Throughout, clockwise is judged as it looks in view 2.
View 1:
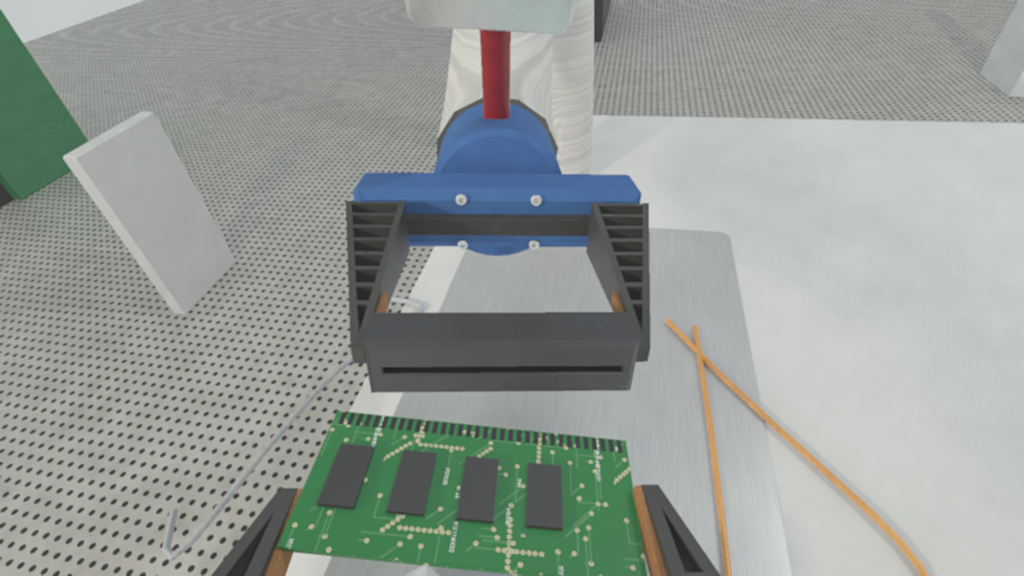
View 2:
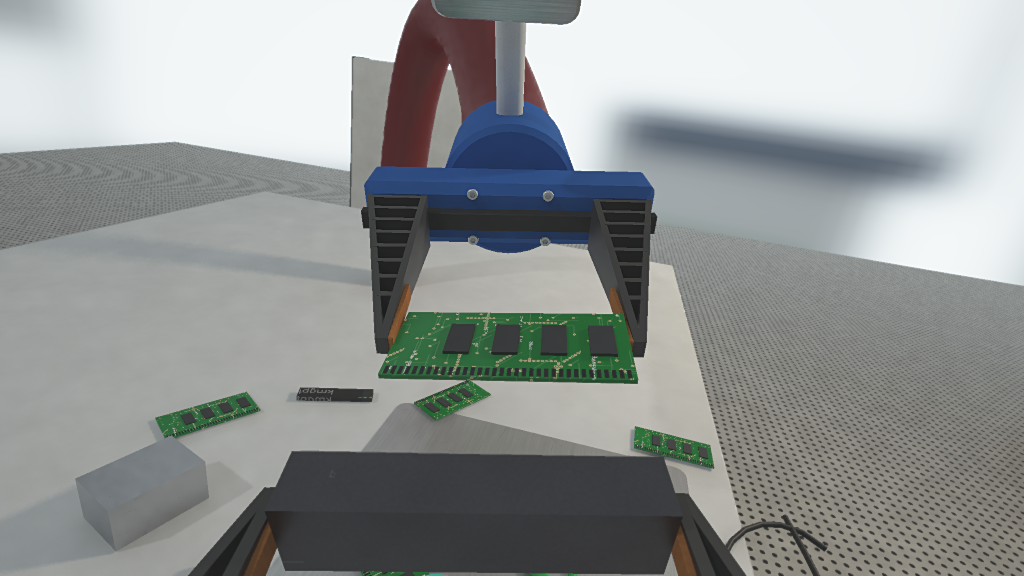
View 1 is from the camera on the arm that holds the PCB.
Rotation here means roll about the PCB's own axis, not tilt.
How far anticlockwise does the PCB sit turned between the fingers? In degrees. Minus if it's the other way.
3

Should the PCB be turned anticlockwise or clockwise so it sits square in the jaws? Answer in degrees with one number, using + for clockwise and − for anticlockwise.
3
